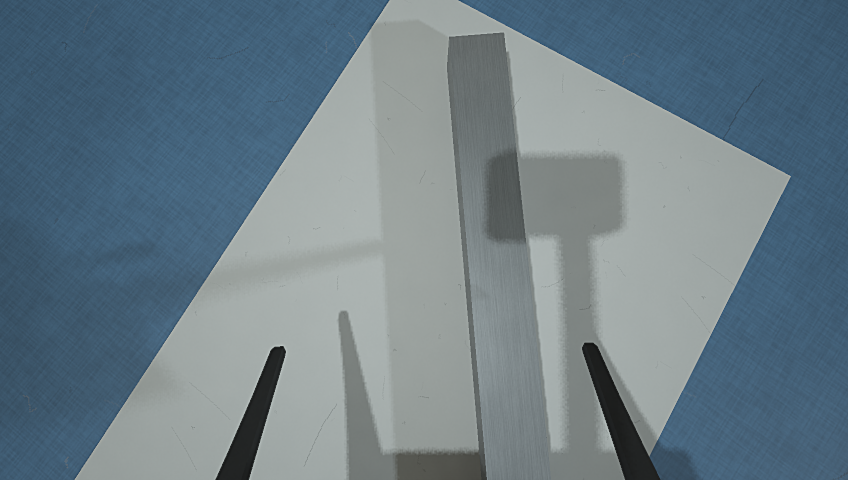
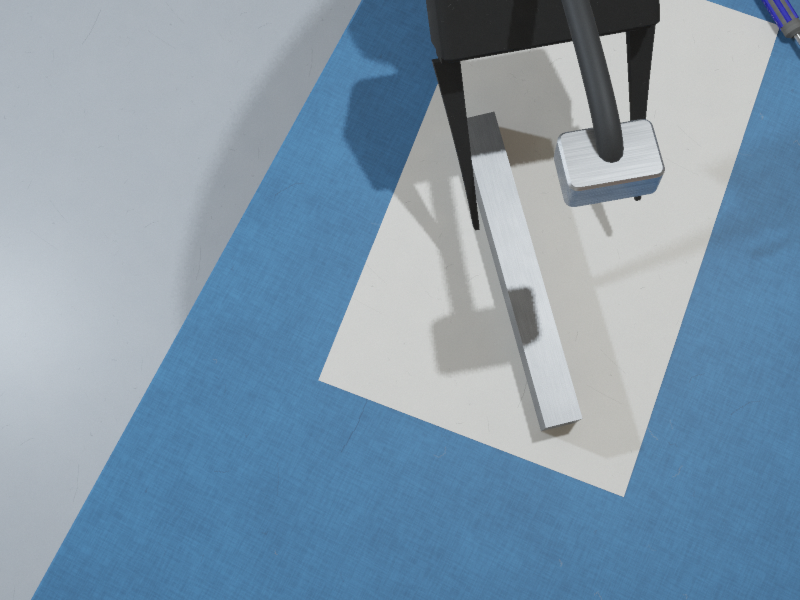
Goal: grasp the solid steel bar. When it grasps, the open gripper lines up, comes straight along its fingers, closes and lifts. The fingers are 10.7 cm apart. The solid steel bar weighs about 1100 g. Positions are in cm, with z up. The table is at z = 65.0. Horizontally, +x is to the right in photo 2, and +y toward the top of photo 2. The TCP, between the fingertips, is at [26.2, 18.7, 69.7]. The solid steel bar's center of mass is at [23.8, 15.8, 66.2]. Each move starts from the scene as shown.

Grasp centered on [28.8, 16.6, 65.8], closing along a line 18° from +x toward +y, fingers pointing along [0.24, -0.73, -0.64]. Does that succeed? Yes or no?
No

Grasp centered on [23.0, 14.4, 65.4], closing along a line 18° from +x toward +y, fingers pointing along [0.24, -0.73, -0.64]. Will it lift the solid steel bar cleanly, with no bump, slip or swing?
Yes.

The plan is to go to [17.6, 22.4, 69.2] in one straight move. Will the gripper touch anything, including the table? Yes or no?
No

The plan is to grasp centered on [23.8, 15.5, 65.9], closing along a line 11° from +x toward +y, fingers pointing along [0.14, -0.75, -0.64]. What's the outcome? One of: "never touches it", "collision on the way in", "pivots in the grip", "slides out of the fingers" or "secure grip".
secure grip
